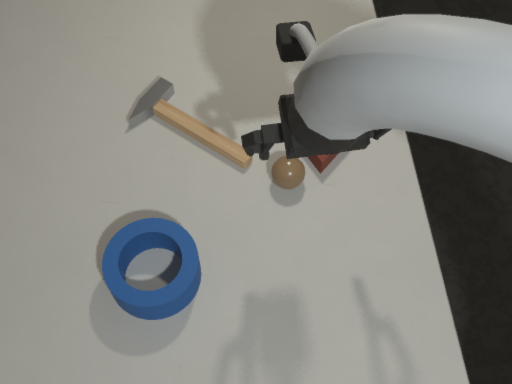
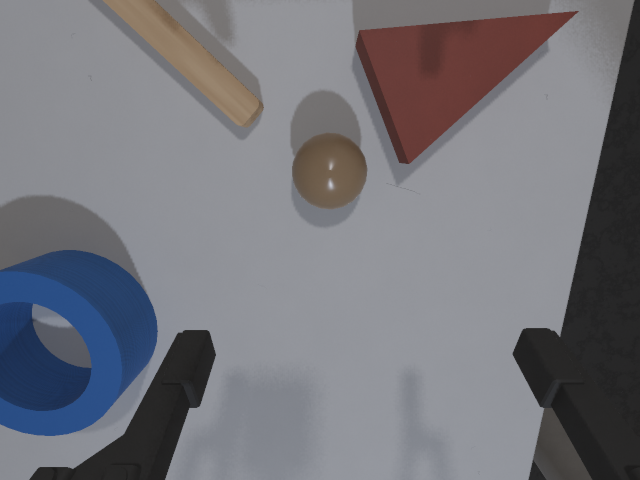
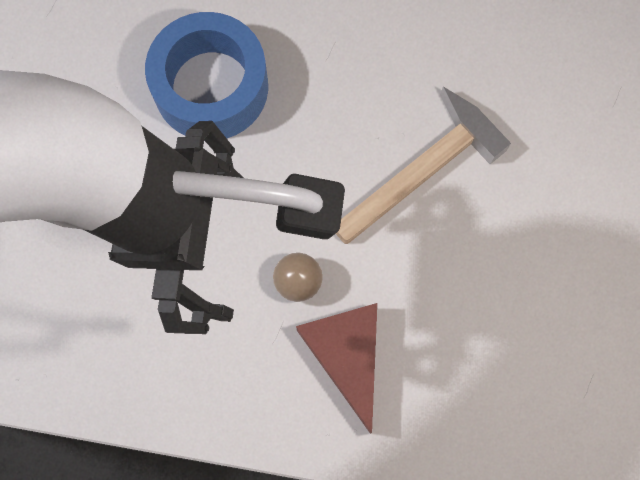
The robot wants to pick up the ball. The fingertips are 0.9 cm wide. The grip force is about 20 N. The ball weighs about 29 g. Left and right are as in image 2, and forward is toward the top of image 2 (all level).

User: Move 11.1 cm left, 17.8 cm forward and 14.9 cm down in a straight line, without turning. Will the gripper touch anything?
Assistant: Yes
